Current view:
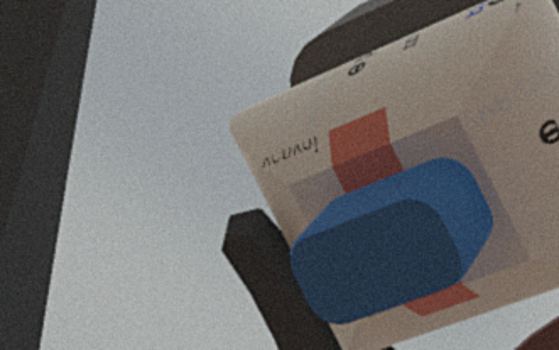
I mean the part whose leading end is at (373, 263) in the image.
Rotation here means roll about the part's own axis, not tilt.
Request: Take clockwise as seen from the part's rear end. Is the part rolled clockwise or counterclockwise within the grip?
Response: clockwise
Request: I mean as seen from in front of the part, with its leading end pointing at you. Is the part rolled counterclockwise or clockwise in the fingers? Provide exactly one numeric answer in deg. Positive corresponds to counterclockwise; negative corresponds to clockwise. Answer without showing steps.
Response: 8.6
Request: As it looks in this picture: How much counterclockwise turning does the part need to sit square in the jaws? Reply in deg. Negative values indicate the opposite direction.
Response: -8.6
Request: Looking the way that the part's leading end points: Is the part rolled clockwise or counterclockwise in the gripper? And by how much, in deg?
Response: clockwise, 8.6°
